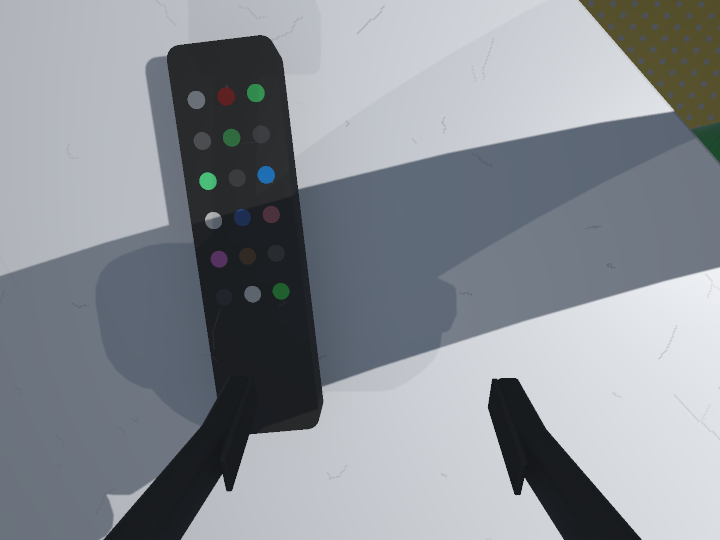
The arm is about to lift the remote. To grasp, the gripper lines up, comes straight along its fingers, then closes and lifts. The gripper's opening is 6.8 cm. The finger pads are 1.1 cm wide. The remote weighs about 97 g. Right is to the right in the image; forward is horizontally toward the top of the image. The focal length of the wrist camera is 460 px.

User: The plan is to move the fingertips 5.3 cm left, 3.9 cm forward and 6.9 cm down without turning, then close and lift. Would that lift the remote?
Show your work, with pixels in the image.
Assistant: Open fingertips: [172, 241] and [328, 241]
Their height above the table: 0.8 cm
Way in: clear.
The fingers overlap it by 1.1 cm from their tips.
Width at the pads: 4.4 cm
Once gripped, the pads press on it about 5° from head-on.
Weight: about 97 g
Center of mass: [251, 245]
The pads can hold that.
Answer: Yes
